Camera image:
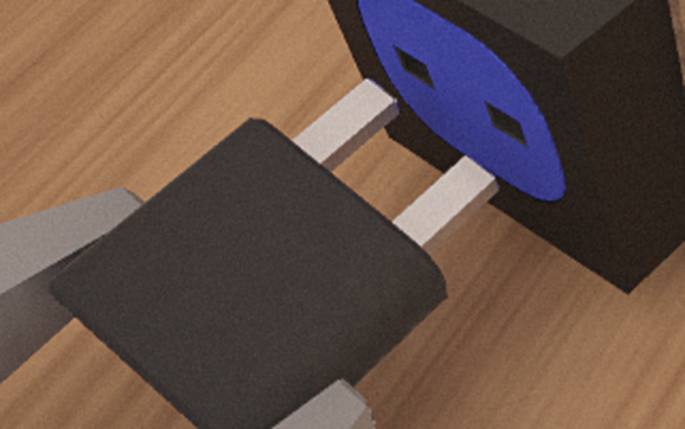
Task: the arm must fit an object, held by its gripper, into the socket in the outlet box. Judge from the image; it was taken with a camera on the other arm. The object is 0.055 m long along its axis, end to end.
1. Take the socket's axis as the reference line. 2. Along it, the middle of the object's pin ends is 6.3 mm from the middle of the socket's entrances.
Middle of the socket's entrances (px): [459, 95]
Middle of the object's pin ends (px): [434, 132]
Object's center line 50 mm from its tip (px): [178, 357]
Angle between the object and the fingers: 5 degrees
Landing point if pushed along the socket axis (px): [464, 108]
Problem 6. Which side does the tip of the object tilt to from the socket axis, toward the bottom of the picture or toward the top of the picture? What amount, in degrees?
Up, 3 degrees
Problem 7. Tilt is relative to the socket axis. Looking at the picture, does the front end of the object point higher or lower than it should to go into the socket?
higher
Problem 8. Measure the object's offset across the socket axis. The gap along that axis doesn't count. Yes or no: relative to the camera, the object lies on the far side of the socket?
Yes
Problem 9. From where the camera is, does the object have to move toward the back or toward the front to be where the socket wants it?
front
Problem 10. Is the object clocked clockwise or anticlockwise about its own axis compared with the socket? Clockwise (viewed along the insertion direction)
Clockwise
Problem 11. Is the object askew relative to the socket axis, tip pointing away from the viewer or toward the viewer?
Toward
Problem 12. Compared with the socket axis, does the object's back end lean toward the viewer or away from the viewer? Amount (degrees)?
Away, 4 degrees
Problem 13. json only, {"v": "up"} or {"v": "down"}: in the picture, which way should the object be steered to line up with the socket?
{"v": "up"}
